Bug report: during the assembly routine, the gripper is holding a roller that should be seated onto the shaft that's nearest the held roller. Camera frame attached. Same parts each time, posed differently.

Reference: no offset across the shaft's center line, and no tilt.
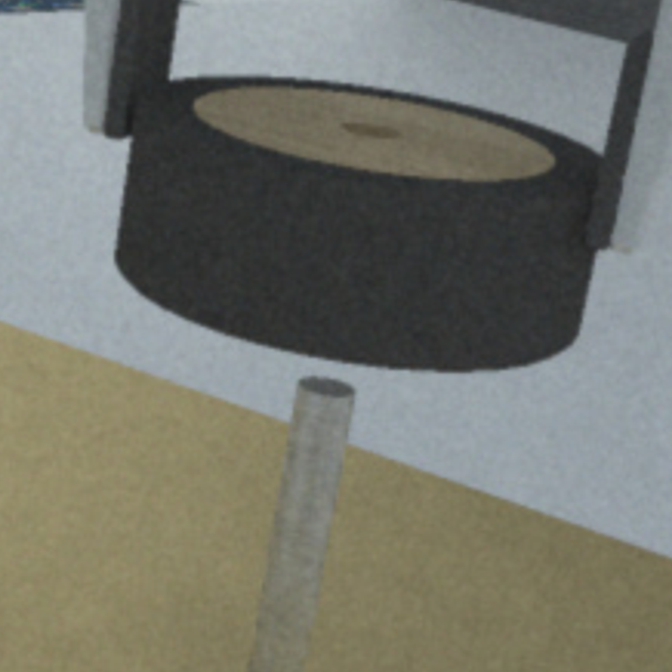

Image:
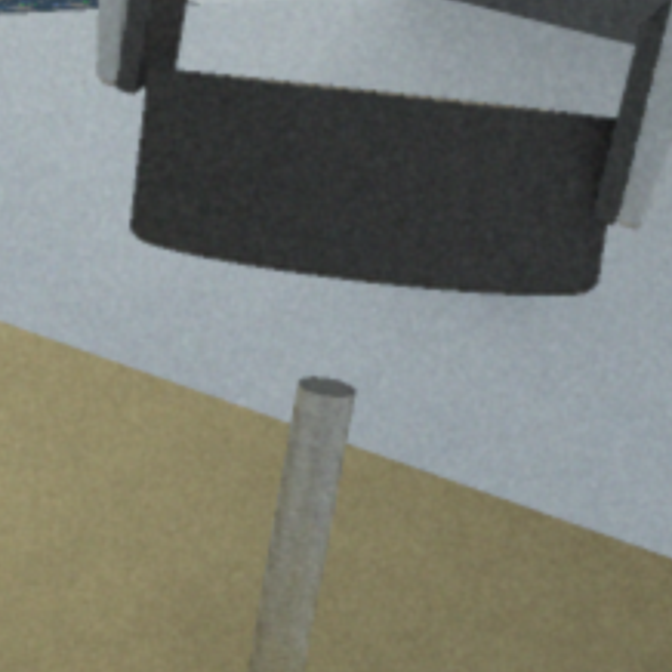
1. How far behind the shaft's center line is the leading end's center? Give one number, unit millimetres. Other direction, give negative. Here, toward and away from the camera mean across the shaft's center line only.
1.2
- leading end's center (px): [359, 261]
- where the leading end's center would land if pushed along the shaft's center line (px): [337, 385]
